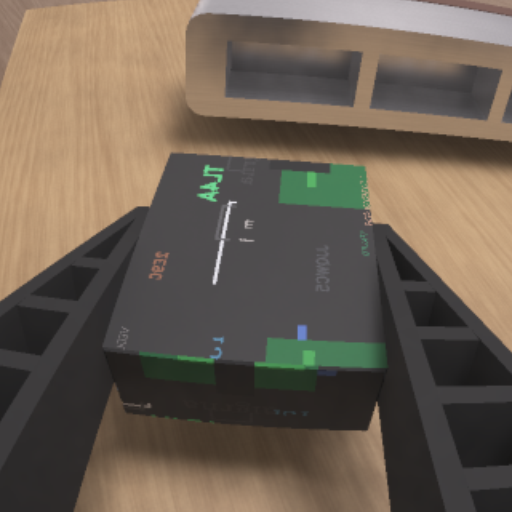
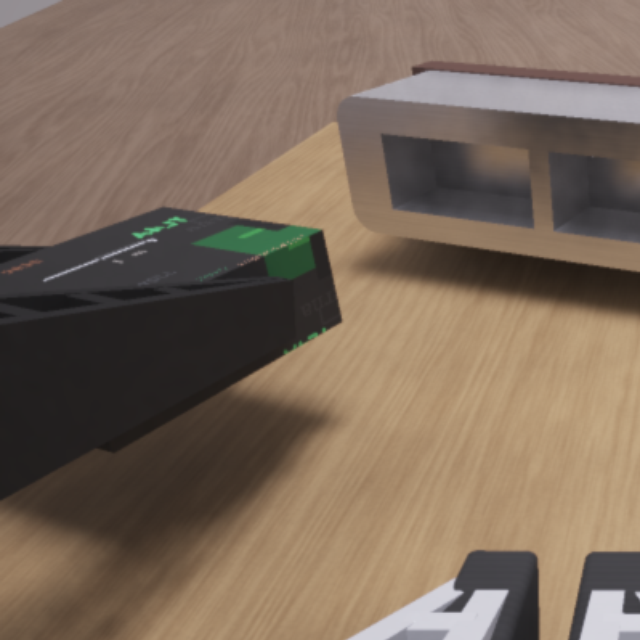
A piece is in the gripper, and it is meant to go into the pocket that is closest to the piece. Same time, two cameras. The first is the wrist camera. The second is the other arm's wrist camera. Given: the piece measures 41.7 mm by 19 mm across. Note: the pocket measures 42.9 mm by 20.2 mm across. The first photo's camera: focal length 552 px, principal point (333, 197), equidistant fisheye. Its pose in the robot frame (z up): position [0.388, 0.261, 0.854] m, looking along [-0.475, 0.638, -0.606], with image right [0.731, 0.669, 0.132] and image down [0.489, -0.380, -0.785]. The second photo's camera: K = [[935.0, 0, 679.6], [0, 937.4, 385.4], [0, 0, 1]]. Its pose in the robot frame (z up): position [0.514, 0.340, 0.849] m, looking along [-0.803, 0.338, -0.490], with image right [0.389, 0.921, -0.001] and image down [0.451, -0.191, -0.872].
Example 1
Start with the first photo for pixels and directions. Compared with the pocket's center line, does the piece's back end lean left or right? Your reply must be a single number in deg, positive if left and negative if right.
+3
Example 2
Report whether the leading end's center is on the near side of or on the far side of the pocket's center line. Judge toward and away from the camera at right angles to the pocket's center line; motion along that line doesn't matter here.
near side
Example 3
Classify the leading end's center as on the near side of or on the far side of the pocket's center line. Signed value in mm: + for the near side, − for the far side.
+1
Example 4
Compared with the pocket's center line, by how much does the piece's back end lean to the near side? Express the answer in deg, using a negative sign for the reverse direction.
0
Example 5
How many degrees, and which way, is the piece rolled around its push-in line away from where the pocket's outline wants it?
2° counterclockwise.
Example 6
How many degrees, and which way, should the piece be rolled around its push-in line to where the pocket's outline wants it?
2° clockwise.
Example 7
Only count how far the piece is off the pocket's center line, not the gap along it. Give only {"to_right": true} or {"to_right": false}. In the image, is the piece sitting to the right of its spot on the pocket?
{"to_right": false}
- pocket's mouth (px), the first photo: (292, 74)
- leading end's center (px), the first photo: (266, 193)
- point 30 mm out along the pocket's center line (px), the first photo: (292, 121)
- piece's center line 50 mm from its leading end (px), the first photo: (244, 387)
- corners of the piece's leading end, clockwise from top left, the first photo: (171, 151), (365, 165), (353, 231), (177, 219)
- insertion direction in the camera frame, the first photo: [-0.07, -0.62, 0.78]
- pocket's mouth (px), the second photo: (457, 180)
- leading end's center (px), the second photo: (253, 262)
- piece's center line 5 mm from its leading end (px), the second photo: (233, 271)
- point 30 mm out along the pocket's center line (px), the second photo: (385, 217)
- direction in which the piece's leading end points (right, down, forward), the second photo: [0.40, -0.45, 0.80]
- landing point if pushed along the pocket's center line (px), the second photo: (435, 174)
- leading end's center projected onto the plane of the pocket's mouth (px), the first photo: (273, 69)
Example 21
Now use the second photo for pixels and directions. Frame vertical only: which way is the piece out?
Toward the top
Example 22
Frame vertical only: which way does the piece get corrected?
Toward the bottom
